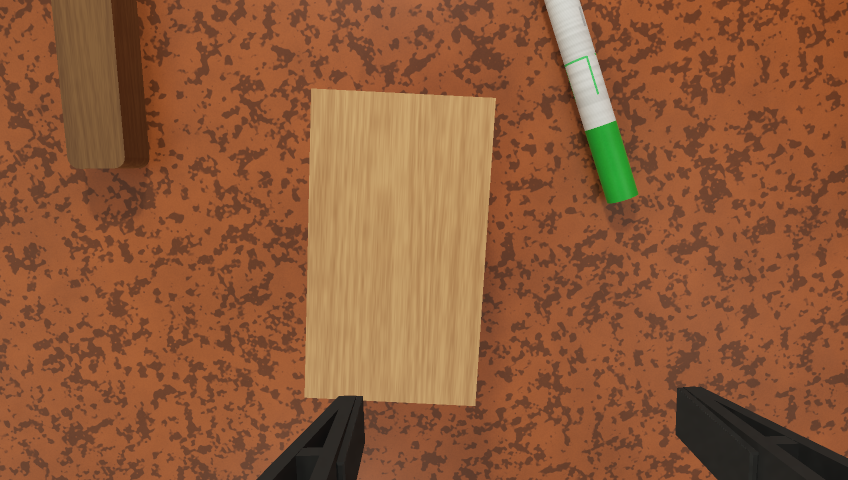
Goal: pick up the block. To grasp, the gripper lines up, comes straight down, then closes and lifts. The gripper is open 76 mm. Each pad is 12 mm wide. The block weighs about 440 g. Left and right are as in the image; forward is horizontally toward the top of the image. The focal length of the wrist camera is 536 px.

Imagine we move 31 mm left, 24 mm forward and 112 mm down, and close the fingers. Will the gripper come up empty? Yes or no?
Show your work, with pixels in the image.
Open fingertips: (322, 249) and (493, 244)
Their height above the table: 56 mm
Way in: clear.
The fingers overlap it by 43 mm from their tips.
Width at the pads: 65 mm
Once gripped, the pads press on it head-on.
Weight: about 440 g
Center of mass: (402, 236), 4 mm horizontally from the middle of where it's gripped
The pads can hold that.
Answer: No

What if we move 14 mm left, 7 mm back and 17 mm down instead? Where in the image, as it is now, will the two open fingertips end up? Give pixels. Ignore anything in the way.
(323, 411) and (596, 404)
